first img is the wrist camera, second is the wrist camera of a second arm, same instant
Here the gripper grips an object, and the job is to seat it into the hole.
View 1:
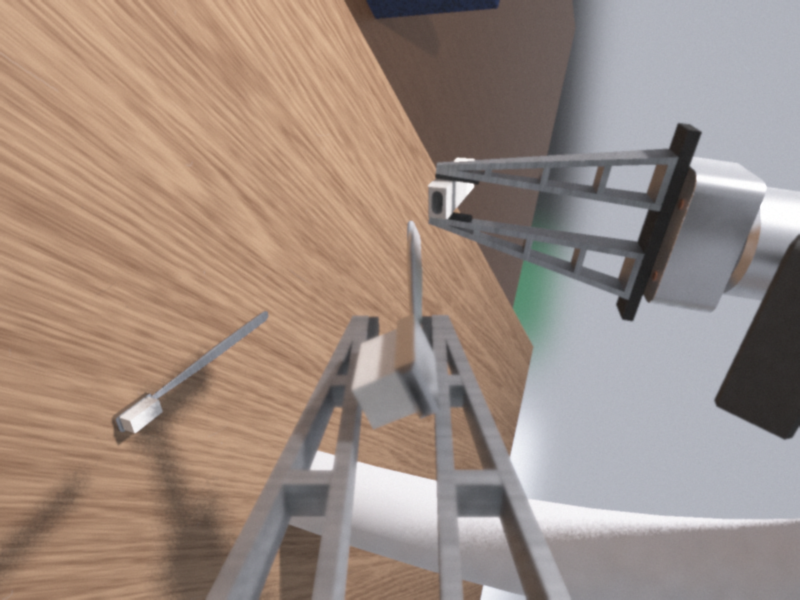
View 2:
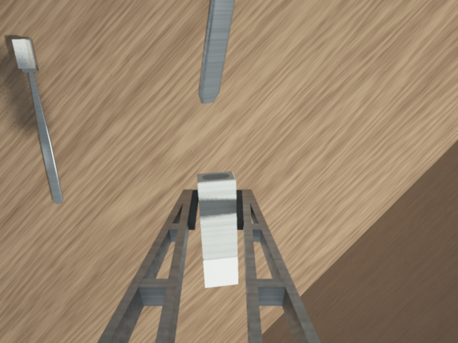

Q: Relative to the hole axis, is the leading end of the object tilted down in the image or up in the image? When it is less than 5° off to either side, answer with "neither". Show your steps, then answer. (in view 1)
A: Leading end at [413, 228]
50 mm back along its center line: [414, 259]
If it were straight, that would be at [366, 279]
The difference has a component of 22.4 px up in the image
At about 2.7 px/mm, that's 22.4 / 2.7 = 8.3 mm
Its tail end leans asin(8.3 / 50) = 10° that way, so its leading end points down in the image
Answer: down

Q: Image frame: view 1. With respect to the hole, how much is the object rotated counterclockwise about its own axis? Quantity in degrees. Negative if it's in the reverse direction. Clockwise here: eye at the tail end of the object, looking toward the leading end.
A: 25

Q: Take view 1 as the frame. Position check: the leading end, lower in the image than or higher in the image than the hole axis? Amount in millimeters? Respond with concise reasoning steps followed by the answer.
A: Leading end at [413, 228], hole at [437, 202]
Gap along the axis ≈ 29.7 mm
Pushed straight in, it lands at [434, 206]
Its miss has a component of 3.5 px down in the image
Scale that way ≈ 2.1 px/mm
Offset = 3.5 / 2.1 = 1.7 mm
Answer: lower, 1.7 mm

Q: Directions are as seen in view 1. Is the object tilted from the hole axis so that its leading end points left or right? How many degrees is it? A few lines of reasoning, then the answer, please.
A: Leading end at [413, 228]
50 mm back along its center line: [414, 259]
If it were straight, that would be at [366, 279]
The difference has a component of 45.3 px right
At about 2.82 px/mm, that's 45.3 / 2.82 = 16.1 mm
Its tail end leans asin(16.1 / 50) = 19° that way, so its leading end points left
Answer: left, 19°

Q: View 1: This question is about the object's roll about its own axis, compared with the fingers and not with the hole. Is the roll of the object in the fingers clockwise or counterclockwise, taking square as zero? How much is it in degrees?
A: counterclockwise, 24°
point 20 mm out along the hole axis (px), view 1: [423, 217]
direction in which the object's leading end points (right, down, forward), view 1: [0.02, -0.32, 0.95]
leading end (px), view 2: [207, 102]
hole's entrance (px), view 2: [215, 176]
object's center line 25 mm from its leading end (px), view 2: [217, 33]
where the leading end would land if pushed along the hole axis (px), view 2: [211, 175]

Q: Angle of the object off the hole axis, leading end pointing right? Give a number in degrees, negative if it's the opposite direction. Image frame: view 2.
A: -10
